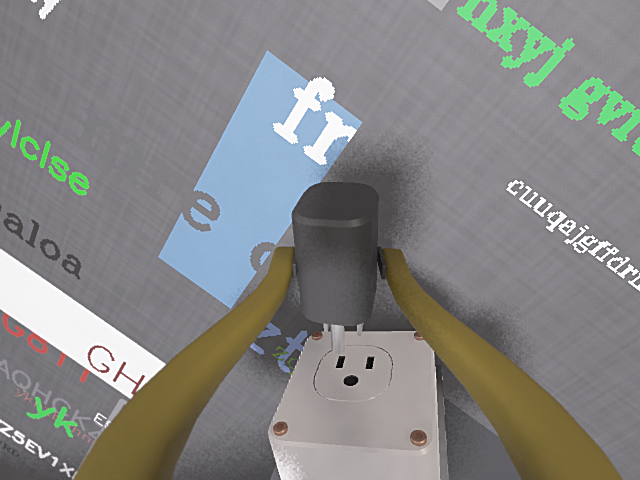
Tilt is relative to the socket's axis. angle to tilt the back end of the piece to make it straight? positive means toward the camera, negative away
-11°

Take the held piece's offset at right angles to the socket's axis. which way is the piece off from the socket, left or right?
left

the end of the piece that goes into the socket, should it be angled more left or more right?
right

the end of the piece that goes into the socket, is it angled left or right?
left

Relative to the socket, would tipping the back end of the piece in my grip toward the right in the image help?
No

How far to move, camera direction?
8.5 mm away from the camera.

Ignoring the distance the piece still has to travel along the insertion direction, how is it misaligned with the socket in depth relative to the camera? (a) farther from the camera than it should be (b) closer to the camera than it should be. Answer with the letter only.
b

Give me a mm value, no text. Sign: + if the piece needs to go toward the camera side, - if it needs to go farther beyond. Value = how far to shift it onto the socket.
-8.5
